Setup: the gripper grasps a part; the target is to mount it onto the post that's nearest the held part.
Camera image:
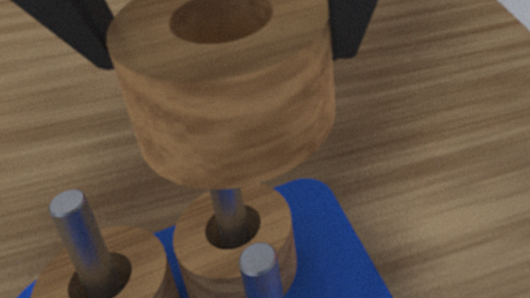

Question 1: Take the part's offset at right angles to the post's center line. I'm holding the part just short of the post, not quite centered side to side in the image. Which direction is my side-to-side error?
Rightward.

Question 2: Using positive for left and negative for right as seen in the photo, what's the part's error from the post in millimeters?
-2 mm

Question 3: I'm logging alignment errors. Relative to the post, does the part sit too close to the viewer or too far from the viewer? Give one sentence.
It sits too close to the viewer.
